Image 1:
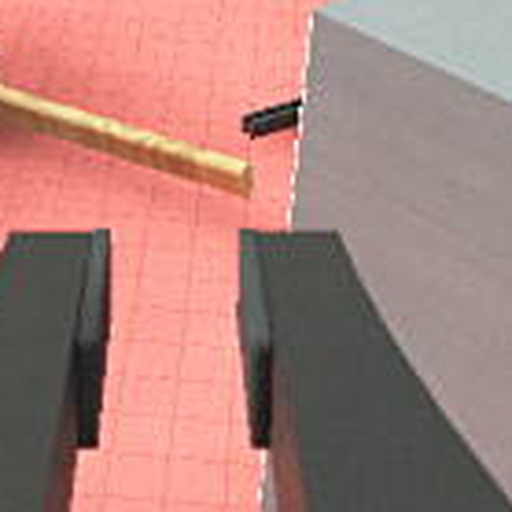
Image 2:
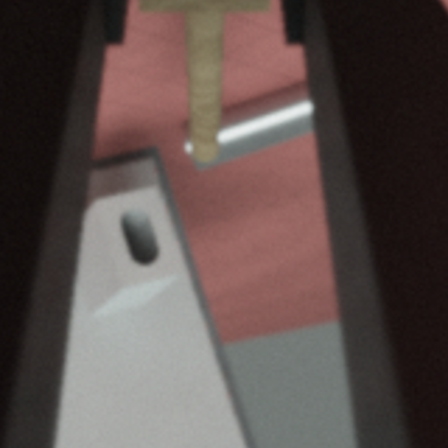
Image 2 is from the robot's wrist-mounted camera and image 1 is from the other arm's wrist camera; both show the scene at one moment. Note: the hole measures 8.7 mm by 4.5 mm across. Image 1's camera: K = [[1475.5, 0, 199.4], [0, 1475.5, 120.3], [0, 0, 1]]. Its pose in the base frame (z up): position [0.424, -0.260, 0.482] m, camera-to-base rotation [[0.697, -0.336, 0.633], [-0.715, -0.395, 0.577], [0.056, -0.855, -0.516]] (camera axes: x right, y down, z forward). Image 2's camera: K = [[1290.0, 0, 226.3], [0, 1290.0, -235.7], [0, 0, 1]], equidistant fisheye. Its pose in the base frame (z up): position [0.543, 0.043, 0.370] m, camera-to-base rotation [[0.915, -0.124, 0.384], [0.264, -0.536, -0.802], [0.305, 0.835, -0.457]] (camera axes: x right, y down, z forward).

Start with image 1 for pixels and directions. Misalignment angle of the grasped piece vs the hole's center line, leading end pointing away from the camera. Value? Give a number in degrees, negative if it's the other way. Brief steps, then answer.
Leading end at (247, 181)
50 mm back along its center line: (24, 110)
If it were straight, that would be at (66, 77)
The difference has a component of 26.5 px towards the camera
At about 3.3 px/mm, that's 26.5 / 3.3 = 8.0 mm
Its rear end leans asin(8.0 / 50) = 9° that way, so its leading end points away from the camera
Final answer: +9

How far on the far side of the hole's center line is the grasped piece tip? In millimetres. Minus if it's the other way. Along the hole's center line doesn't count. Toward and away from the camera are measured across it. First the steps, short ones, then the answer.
Image 1: leading end at (247, 181), hole at (314, 207)
Image 2: leading end at (204, 132), hole at (139, 236)
Let g be the gap along the axis, d the offset away from image 1's camera, and s the offset downward in image 1
s ≈ 1.6 mm
In image 1 it looks 12.9 mm out along the axis: 0.87 g - 0.5 d = 12.9
In image 2 it looks 15.8 mm out along the axis: 0.29 g + 0.94 d - 0.17 s = 15.8
Solving: g = 20.9 mm, d = 10.6 mm
Final answer: +10.6

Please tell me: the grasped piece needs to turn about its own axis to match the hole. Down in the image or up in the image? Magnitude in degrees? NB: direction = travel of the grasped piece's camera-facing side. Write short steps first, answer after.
Across its leading end, its midline runs from (242, 188) to (252, 173)
Matched to the hole, that would run from (242, 185) to (252, 176)
So it's rolled about 18° down in the image
Final answer: 18° up

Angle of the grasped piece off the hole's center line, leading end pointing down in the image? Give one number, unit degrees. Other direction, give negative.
-11
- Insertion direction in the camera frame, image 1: [0.71, 0.39, -0.58]
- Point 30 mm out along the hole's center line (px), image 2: (190, 185)
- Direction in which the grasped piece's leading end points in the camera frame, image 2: [-0.02, 0.52, 0.85]
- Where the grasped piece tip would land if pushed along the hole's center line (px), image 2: (168, 173)
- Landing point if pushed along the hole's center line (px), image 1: (335, 231)

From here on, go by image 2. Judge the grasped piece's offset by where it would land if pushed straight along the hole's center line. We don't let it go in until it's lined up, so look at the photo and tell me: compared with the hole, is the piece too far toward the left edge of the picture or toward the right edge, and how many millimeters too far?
Toward the right edge, 4.1 mm

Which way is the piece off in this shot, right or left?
It's off to the right.
